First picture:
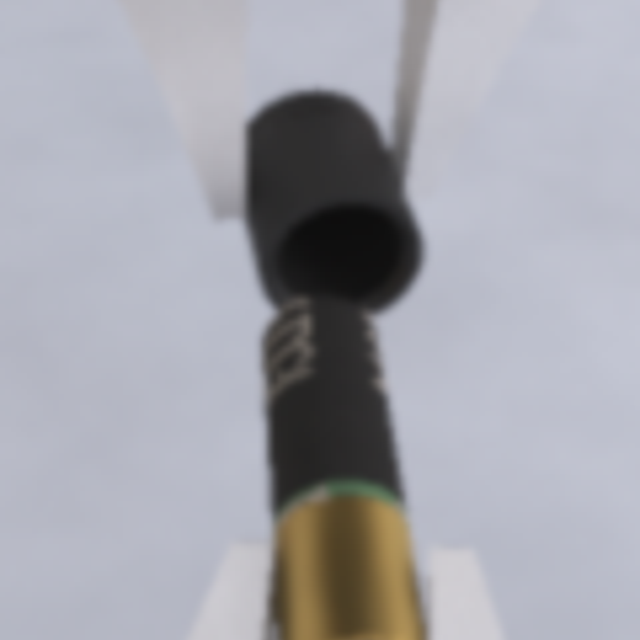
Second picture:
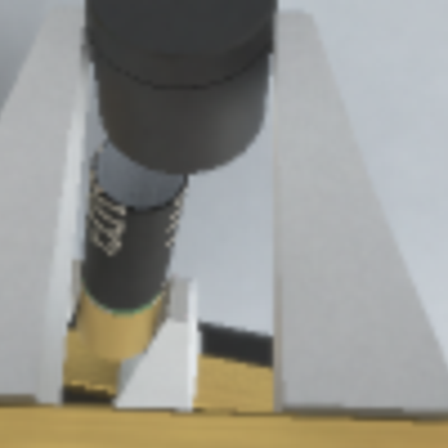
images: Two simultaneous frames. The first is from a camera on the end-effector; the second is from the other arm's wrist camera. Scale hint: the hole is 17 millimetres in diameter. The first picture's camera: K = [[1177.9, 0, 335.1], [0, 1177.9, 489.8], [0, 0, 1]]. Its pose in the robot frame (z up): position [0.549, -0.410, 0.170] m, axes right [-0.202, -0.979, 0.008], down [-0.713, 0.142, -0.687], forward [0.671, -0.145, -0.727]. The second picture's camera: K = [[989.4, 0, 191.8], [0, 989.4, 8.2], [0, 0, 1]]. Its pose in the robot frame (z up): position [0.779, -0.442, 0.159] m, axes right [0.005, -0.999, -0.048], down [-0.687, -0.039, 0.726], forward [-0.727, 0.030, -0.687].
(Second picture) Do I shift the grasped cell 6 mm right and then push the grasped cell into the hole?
No. Swing the grasped cell's tail end 7 deg right and 3 deg to the far side, pivoting on its tip. Then make that move, and push it straight in.
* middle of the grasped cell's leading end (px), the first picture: (319, 341)
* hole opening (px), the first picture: (342, 264)
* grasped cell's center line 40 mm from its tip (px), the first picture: (348, 602)
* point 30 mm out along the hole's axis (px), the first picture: (395, 428)
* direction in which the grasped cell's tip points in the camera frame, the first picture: [-0.08, -0.73, 0.68]
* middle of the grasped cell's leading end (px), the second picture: (140, 169)
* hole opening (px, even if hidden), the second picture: (182, 101)
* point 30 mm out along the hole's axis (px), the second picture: (183, 211)
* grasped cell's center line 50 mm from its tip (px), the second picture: (115, 323)
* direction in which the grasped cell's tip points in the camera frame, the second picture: [0.13, -0.68, -0.73]
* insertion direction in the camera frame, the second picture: [0.00, -0.64, -0.77]
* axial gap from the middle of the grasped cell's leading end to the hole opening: 16 mm
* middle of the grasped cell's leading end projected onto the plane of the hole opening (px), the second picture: (136, 108)
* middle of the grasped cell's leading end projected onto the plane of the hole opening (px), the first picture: (296, 261)
